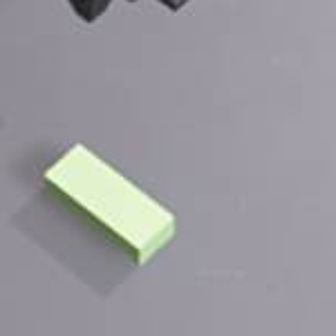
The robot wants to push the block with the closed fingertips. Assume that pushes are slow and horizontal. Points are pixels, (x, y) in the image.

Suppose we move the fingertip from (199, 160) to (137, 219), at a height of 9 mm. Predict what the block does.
It slides, and turns clockwise by about 25° (seen from above).
